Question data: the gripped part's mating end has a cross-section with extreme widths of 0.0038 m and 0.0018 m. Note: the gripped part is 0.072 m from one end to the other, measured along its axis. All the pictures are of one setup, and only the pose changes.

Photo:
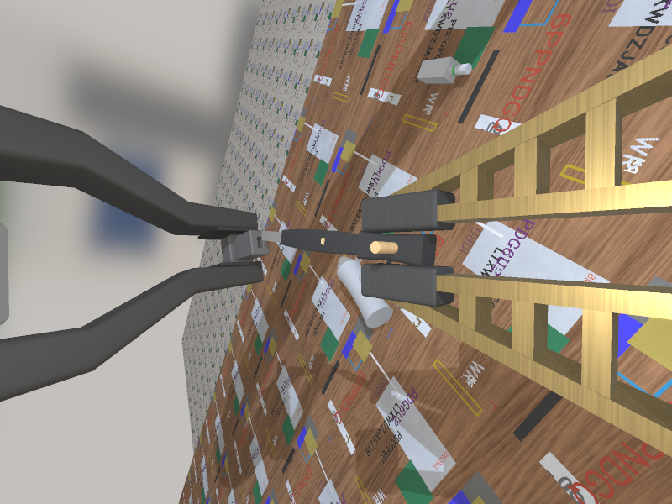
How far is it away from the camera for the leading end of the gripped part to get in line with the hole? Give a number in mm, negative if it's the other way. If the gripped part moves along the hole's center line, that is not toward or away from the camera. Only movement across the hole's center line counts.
-0.8

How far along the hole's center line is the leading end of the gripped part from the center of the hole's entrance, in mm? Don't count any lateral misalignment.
2.9 mm

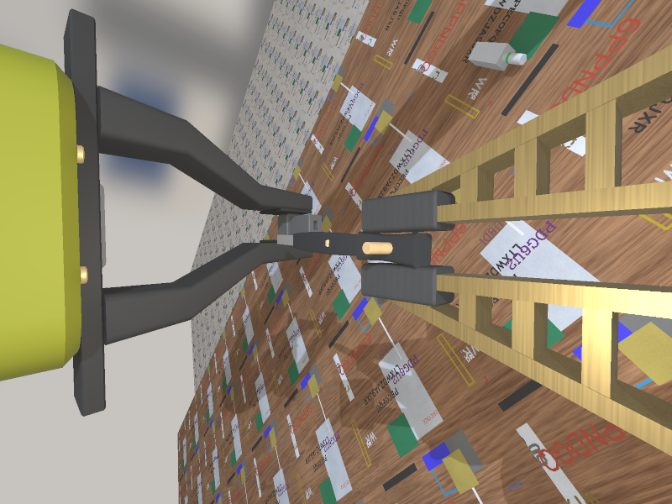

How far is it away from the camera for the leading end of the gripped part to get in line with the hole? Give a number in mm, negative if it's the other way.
22.1

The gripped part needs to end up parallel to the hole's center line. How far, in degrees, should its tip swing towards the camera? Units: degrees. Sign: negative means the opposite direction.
6.4

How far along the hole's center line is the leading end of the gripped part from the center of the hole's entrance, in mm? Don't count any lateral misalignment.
2.2 mm

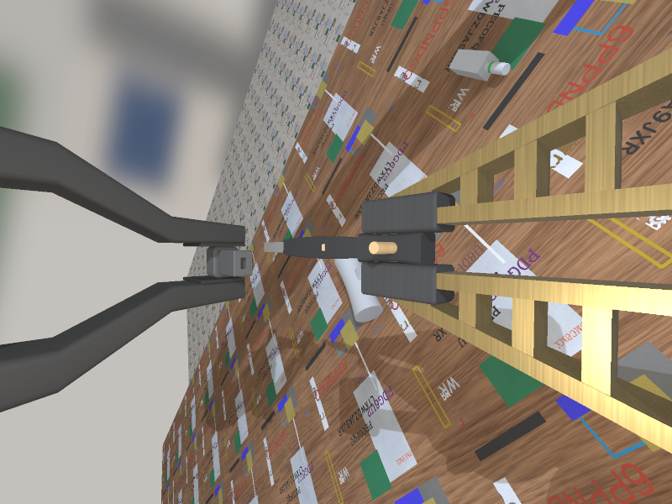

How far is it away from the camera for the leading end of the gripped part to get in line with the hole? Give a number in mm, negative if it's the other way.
-7.9

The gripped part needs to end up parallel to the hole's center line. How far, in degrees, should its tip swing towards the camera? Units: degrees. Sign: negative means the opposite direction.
0.0

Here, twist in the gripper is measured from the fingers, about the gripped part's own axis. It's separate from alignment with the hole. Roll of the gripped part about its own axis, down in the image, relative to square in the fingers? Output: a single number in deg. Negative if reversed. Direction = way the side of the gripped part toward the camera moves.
0.0

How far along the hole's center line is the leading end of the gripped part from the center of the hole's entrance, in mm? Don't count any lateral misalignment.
3.0 mm

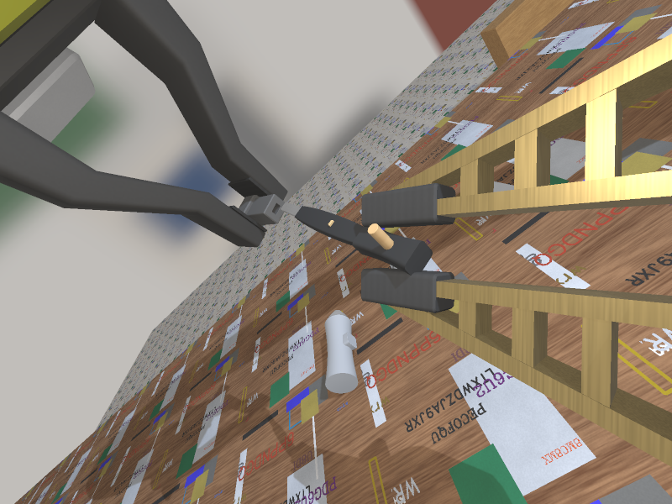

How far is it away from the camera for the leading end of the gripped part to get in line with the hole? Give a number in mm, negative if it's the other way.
-1.9

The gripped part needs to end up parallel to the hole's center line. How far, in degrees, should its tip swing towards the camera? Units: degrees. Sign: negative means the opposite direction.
11.0

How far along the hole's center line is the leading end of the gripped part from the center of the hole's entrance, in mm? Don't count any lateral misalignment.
3.3 mm

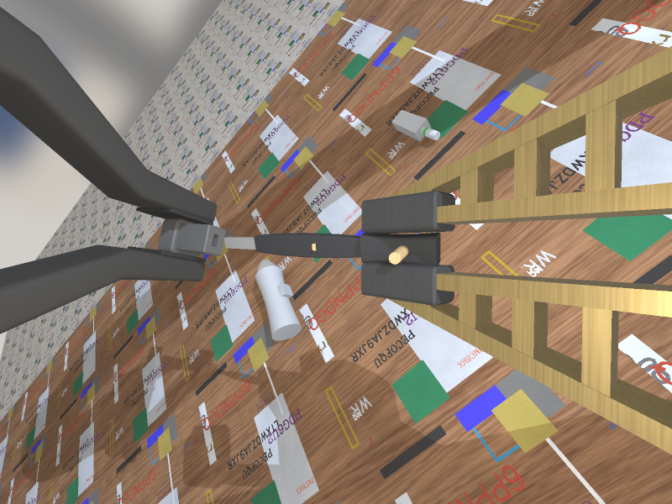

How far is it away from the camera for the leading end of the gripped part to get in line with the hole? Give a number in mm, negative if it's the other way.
-1.4

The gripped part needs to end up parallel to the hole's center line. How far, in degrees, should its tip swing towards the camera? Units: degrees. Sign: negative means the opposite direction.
-0.4

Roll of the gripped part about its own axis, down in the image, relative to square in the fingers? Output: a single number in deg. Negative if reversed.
13.9

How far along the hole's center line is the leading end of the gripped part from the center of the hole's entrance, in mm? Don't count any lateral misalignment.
3.9 mm
